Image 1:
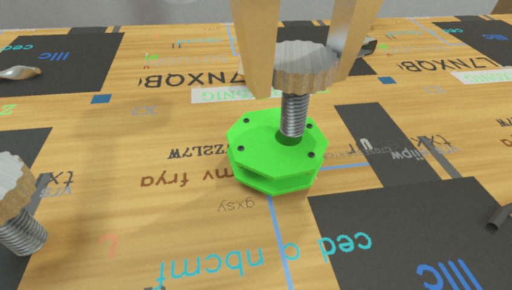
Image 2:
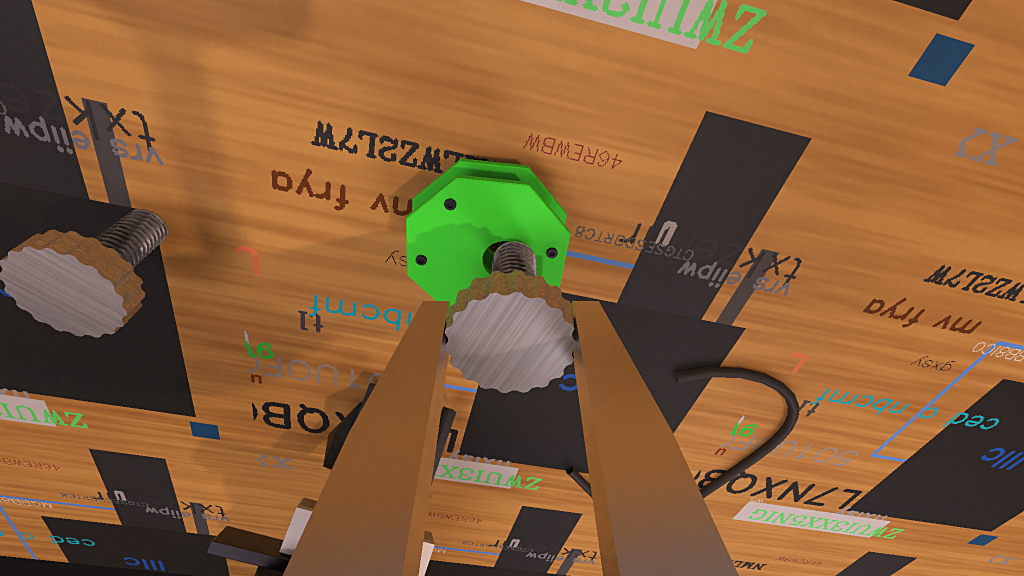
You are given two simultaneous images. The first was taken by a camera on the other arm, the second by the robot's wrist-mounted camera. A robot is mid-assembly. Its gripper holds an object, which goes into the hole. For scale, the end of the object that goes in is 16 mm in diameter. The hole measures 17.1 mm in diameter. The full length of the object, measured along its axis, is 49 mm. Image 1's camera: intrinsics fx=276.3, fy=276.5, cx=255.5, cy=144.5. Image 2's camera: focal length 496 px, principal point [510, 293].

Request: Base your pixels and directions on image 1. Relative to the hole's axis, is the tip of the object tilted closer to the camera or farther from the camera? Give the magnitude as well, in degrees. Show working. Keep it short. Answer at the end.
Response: Tip at [292, 129]
30 mm back along its center line: [296, 88]
If it were straight, that would be at [298, 88]
The difference has a component of 0.2 px farther from the camera
At about 0.98 px/mm, that's 0.2 / 0.98 = 0.2 mm
Its rear end leans asin(0.2 / 30) = 0° that way
Answer: 0 deg

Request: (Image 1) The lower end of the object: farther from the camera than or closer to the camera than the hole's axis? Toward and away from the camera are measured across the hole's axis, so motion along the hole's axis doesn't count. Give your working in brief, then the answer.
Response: Image 1: tip at [292, 129], hole at [288, 136]
Image 2: tip at [514, 258], hole at [504, 260]
Let g be the gap along the axis, d the offset away from image 1's camera, and s the offset to the right in image 1
s ≈ 1.6 mm
In image 1 it looks 4.6 mm out along the axis: 0.75 g + 0.66 d = 4.6
In image 2 it looks -0.7 mm out along the axis: 0.54 g - 0.71 d + 0.45 s = -0.7
Solving: g = 2.6 mm, d = 4.0 mm
Answer: Farther

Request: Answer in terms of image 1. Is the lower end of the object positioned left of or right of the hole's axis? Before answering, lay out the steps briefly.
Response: Tip at [292, 129], hole at [288, 136]
Gap along the axis ≈ 2.5 mm
Pushed straight in, it lands at [291, 132]
Its miss has a component of 2.5 px right
Scale that way ≈ 1.61 px/mm
Offset = 2.5 / 1.61 = 1.6 mm
Answer: Right

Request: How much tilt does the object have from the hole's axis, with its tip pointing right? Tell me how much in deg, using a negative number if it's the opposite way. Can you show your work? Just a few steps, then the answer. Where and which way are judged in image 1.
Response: Tip at [292, 129]
30 mm back along its center line: [296, 88]
If it were straight, that would be at [298, 88]
The difference has a component of 2.3 px left
At about 1.83 px/mm, that's 2.3 / 1.83 = 1.3 mm
Its rear end leans asin(1.3 / 30) = 2° that way, so its tip points right
Answer: 2

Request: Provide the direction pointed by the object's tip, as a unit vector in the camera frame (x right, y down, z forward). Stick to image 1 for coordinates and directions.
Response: [0.01, 0.73, 0.68]

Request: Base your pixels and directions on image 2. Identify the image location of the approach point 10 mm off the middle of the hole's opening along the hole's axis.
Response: [504, 275]

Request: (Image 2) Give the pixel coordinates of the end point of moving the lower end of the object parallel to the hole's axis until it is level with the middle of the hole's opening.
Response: [514, 255]

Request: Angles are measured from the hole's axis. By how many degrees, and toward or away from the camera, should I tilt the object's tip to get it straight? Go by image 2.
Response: 2 degrees, toward the camera.

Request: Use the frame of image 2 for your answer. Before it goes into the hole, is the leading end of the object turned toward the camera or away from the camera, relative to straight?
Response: away

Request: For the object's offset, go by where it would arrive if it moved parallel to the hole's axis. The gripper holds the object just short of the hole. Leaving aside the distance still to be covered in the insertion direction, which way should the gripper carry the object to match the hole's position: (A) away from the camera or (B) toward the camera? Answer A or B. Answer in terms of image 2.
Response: A
